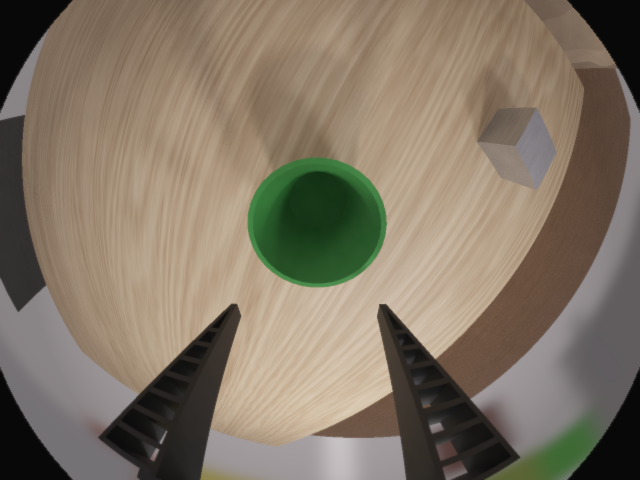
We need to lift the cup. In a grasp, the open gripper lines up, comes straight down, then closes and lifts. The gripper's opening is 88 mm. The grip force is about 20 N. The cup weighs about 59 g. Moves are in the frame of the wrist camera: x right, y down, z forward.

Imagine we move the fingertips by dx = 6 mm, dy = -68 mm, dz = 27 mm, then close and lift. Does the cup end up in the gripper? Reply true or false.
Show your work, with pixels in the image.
Open fingertips: (258, 209) and (377, 207)
Their height above the table: 39 mm
Way in: clear.
The fingers overlap it by 34 mm from their tips.
Width at the pads: 82 mm
Once gripped, the pads press on it head-on.
Weight: about 59 g
Center of mass: (317, 210), 4 mm horizontally from the middle of where it's gripped
The pads can hold that.
Answer: true
